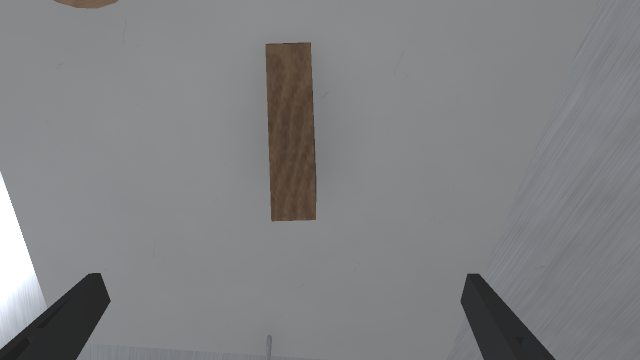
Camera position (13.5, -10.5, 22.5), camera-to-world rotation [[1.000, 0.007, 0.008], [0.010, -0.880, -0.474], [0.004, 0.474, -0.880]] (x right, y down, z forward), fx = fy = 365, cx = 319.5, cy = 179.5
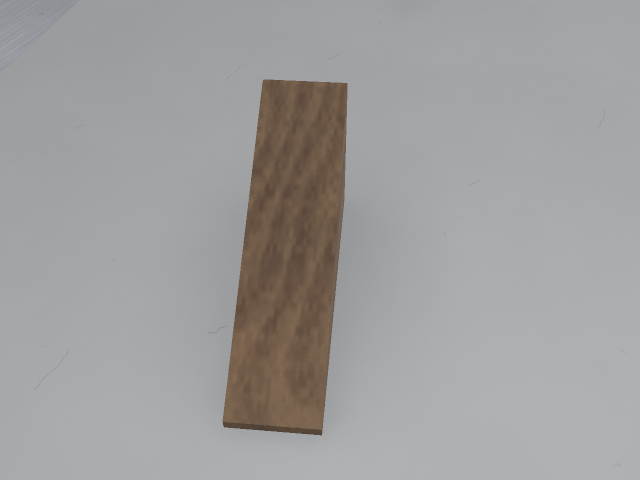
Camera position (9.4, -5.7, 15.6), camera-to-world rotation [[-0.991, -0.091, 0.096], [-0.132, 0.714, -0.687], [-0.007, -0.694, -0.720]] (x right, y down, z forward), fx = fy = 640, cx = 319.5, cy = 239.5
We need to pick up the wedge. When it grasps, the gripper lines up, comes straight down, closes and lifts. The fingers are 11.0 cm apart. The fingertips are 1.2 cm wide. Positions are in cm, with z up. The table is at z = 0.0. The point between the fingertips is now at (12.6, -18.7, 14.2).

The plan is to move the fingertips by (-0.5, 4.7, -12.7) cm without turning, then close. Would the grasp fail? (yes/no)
yes
